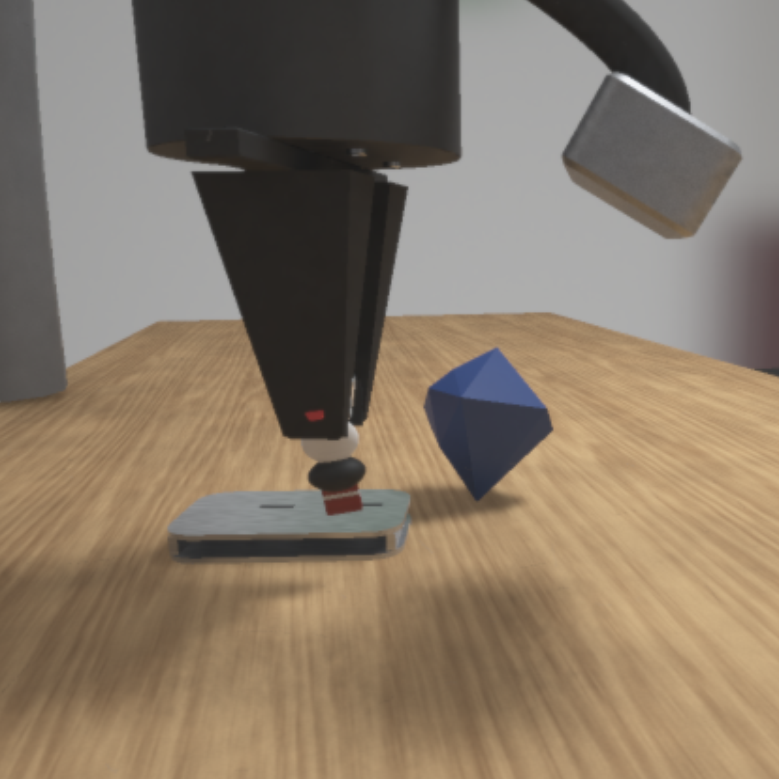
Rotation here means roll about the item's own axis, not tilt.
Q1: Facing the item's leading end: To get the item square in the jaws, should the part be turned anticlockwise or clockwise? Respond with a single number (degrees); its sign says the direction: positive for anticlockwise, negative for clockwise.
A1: +12
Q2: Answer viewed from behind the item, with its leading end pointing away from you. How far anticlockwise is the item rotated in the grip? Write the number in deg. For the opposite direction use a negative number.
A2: +12
